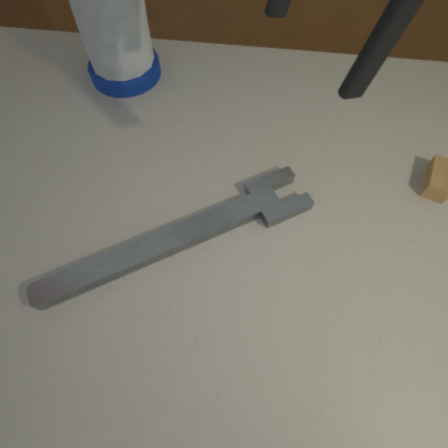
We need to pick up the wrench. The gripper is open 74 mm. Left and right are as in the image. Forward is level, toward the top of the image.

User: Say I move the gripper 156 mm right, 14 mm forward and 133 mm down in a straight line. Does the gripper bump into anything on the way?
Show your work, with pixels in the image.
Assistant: Path of the gripper's tip: [308, 52] to [438, 170]
Height above the table: 166 mm to 33 mm
Nothing is in the way.
Answer: No.
